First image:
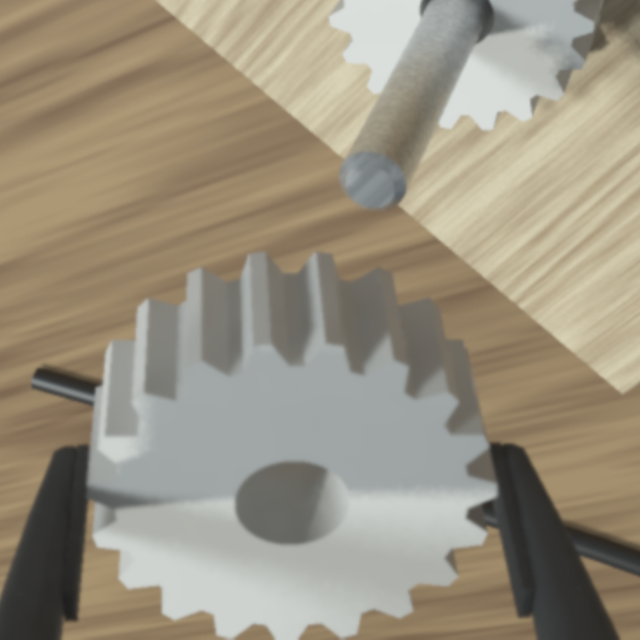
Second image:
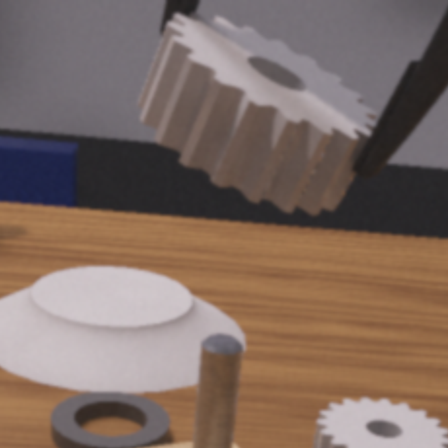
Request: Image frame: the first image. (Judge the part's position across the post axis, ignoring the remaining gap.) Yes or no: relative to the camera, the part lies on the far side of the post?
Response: Yes
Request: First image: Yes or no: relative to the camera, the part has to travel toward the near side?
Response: Yes
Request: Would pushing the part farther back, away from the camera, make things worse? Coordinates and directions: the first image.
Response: Yes
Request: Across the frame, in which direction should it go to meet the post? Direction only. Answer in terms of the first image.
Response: left
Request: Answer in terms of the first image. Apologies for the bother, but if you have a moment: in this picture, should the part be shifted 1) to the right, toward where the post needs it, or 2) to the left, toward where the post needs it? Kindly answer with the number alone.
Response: 2
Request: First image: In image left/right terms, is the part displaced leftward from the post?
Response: No
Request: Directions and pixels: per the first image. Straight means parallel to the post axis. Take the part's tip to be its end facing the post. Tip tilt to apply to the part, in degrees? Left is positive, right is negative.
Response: -19°
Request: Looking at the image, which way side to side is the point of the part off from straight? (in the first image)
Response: Left
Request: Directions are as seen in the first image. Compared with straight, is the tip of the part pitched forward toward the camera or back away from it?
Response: The tip is pitched back away from the camera.
